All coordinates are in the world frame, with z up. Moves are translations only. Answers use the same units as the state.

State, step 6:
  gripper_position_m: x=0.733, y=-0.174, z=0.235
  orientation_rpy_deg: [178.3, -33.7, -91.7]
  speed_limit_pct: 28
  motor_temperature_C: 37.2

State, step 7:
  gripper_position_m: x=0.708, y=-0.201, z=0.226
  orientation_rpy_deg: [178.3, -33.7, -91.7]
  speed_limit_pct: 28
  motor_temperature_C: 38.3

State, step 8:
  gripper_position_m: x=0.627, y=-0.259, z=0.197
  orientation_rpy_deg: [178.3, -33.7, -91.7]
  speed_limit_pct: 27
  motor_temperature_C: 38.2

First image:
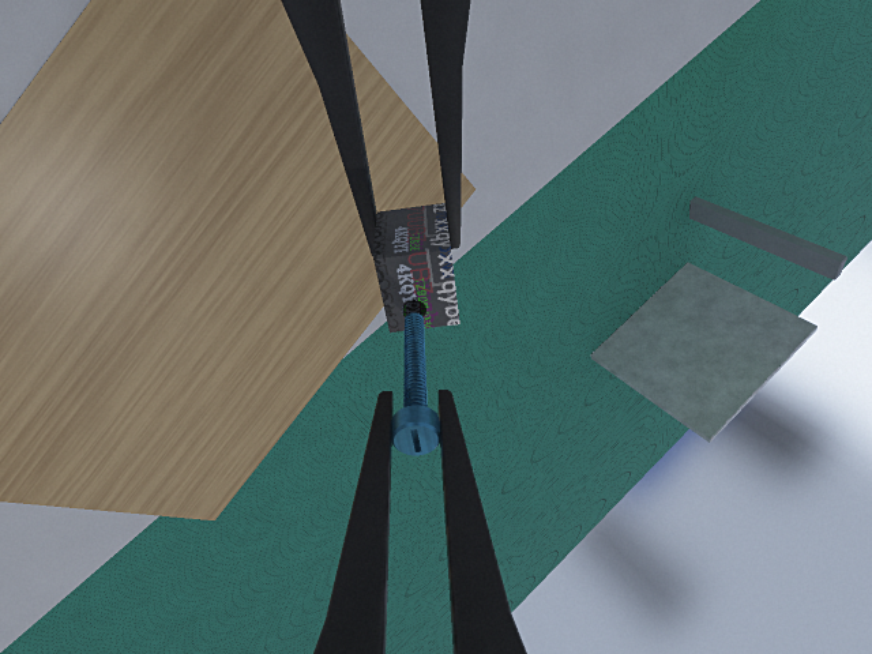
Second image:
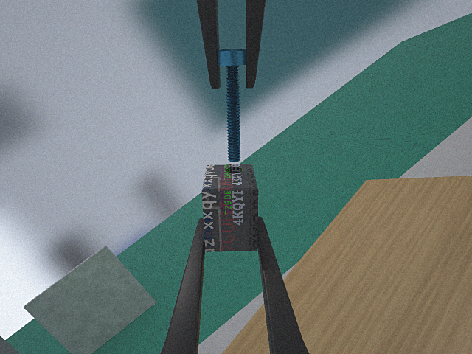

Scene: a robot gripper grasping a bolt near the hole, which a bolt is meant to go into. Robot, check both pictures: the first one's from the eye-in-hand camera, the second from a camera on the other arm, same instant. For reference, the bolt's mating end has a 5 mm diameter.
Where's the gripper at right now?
x=0.627, y=-0.259, z=0.197

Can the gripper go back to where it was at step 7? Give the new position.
x=0.708, y=-0.201, z=0.226

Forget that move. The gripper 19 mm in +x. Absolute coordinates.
x=0.646, y=-0.259, z=0.197
